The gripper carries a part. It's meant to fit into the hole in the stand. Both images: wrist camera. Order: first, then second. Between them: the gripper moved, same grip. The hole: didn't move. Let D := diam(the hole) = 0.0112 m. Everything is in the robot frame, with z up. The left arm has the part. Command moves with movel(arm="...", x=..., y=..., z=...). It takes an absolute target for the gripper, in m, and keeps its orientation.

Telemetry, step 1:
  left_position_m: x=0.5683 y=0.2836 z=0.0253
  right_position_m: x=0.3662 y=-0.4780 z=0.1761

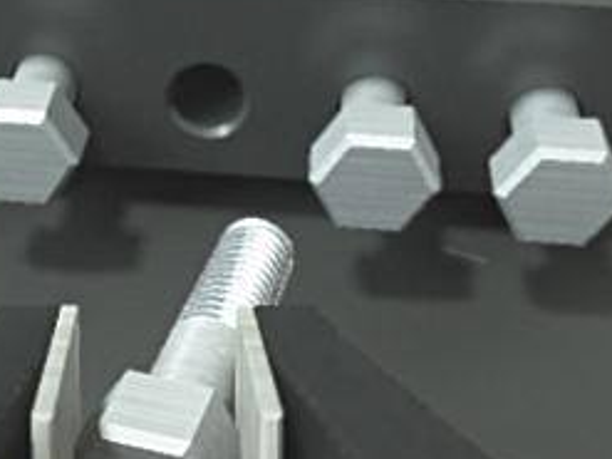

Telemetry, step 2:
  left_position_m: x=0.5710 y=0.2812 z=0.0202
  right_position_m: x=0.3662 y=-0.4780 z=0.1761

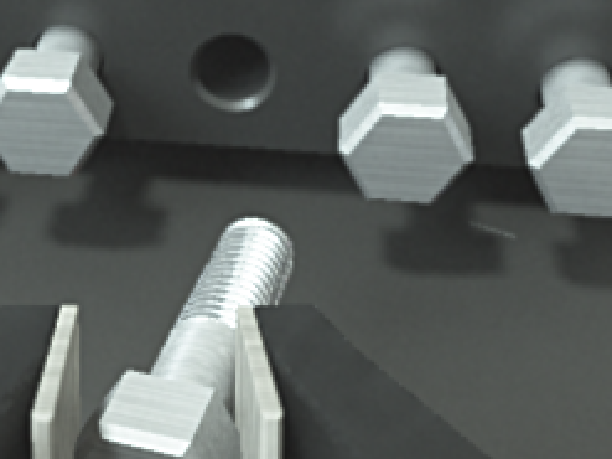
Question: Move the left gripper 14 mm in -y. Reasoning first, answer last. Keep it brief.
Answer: Now at x=0.5710 y=0.2812 z=0.0202
Move by x=0.0000 y=-0.0140 z=0.0000
x: 0.5710 + 0.0000 = 0.5710
y: 0.2812 - 0.0140 = 0.2672
z: 0.0202 + 0.0000 = 0.0202
Answer: movel(arm="left", x=0.5710, y=0.2672, z=0.0202)
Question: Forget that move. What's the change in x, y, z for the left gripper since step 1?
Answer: x=0.0027 y=-0.0024 z=-0.0051
